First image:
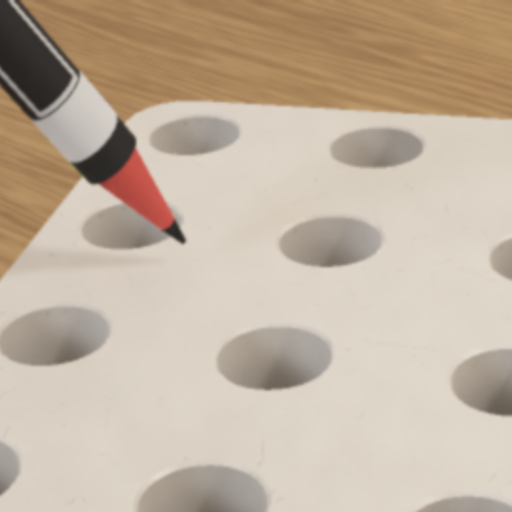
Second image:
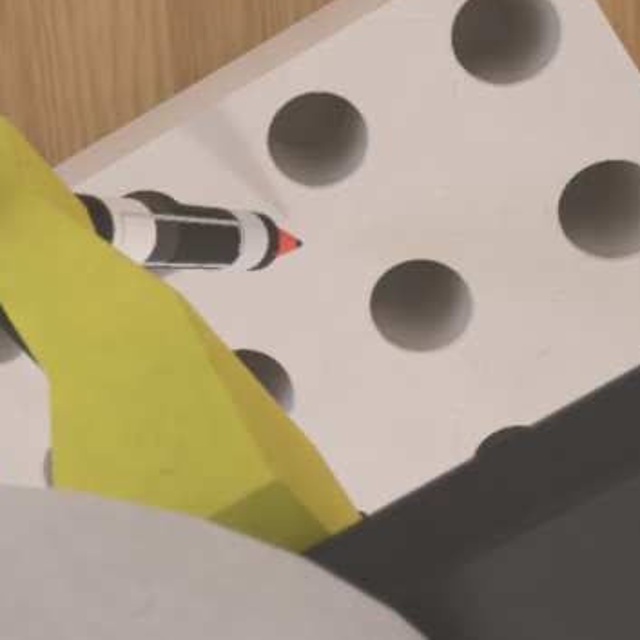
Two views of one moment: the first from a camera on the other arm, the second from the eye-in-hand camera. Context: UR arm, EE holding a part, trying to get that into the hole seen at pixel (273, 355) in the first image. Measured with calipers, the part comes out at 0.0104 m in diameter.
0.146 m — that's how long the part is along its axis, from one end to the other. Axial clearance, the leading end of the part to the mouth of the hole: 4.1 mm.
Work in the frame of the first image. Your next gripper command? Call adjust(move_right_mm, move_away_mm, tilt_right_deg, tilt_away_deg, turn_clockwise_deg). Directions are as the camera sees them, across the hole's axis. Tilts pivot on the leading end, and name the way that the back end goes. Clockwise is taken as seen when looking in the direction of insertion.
adjust(12.6, -30.7, 31, 7, 0)
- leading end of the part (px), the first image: x=184, y=242
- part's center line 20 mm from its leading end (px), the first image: x=107, y=155
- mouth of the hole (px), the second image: x=246, y=393
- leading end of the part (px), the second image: x=300, y=243
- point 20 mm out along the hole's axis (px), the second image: x=247, y=434
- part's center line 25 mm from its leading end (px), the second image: x=237, y=239
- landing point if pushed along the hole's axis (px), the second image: x=298, y=238
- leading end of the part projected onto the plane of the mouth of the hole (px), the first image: x=186, y=264
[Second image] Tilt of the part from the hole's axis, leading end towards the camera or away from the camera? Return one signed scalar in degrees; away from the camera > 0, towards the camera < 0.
19.1
